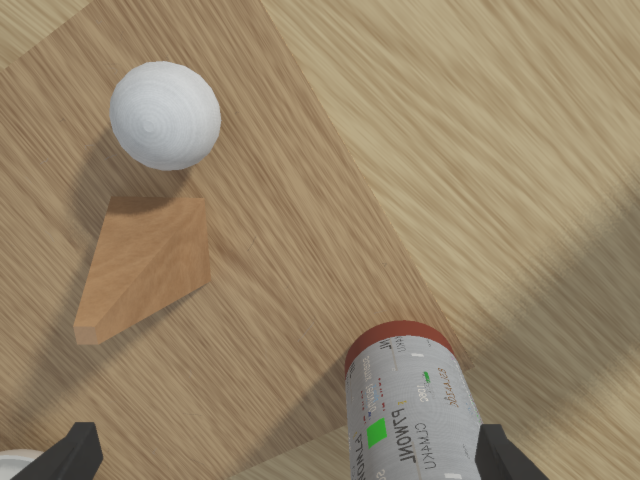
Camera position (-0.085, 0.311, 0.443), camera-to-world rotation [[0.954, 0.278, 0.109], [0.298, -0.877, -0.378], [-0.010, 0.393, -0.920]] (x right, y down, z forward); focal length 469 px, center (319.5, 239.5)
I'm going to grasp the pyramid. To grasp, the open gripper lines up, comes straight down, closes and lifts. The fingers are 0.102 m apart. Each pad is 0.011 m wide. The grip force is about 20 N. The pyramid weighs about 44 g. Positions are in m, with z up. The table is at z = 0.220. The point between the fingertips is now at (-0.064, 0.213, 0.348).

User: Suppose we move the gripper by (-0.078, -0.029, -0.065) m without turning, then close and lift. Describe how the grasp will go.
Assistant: It's held firmly, and lifts cleanly.

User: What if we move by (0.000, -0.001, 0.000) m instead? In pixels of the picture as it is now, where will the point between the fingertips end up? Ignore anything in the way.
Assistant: (286, 443)

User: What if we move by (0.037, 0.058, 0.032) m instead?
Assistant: (579, 397)
